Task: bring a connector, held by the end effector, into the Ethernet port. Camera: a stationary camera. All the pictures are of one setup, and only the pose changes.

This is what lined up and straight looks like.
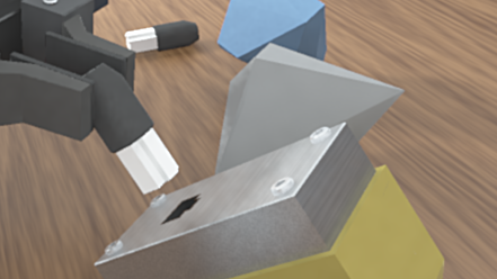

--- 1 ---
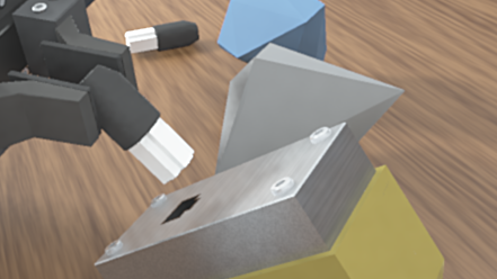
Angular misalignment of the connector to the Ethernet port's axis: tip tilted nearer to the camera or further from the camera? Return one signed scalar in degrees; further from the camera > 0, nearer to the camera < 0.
0

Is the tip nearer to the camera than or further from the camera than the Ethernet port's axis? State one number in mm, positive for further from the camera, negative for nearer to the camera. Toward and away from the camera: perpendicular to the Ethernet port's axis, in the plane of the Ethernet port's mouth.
1

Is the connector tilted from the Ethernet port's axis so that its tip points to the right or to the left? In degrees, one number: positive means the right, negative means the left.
12
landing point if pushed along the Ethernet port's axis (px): [198, 196]

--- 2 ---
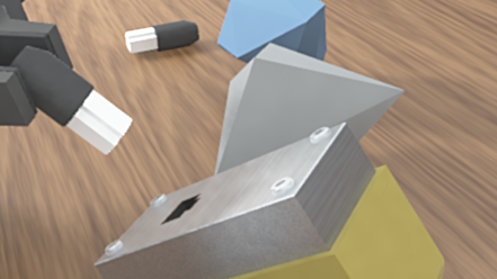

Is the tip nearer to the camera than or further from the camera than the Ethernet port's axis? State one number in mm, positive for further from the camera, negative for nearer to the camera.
8

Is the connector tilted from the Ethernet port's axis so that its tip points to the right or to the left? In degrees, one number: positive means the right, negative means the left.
19
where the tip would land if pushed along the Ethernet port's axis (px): [168, 209]

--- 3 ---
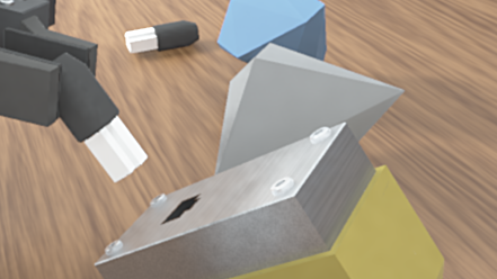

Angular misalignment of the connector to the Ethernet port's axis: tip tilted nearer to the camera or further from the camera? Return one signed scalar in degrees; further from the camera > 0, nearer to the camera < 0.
-1

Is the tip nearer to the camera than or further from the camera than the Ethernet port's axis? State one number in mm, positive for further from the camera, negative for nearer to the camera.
-1

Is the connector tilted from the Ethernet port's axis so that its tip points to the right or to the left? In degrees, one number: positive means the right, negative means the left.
2
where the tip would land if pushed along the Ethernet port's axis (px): [165, 220]

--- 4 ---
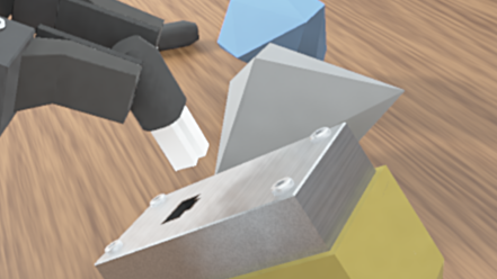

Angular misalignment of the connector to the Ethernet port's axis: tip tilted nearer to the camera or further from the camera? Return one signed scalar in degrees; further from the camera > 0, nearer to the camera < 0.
18

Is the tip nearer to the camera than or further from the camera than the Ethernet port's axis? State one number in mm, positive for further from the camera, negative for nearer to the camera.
-7

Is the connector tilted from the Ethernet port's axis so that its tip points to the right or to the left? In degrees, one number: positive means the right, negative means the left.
-1
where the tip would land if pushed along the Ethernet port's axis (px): [215, 192]

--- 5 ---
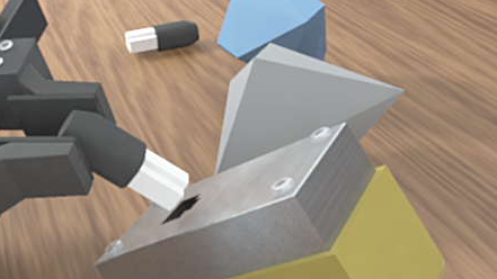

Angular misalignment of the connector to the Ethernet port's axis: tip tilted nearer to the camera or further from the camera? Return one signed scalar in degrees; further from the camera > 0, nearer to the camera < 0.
6

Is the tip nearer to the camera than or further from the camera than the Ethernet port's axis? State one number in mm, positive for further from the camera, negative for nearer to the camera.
-3

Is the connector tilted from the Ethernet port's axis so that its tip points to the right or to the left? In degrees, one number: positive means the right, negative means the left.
24
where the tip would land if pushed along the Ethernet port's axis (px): [187, 207]

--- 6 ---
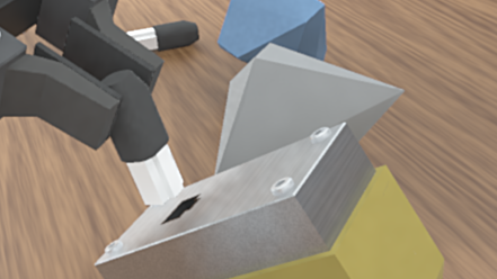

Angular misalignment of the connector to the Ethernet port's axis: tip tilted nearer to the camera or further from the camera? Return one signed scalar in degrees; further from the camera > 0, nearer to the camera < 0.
14

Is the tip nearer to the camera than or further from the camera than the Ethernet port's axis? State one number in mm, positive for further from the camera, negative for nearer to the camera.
-2

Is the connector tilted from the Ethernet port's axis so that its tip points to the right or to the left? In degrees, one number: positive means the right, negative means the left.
-9
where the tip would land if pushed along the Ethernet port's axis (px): [177, 212]

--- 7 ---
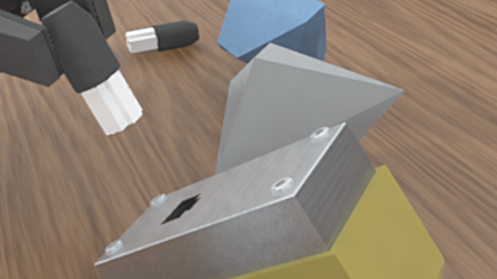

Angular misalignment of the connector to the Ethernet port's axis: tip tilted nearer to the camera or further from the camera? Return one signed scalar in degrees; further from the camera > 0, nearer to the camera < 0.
8

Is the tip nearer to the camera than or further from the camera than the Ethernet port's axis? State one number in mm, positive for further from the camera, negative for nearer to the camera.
3

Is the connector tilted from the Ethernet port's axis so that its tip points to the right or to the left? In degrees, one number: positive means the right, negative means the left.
-3
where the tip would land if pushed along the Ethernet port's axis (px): [180, 205]
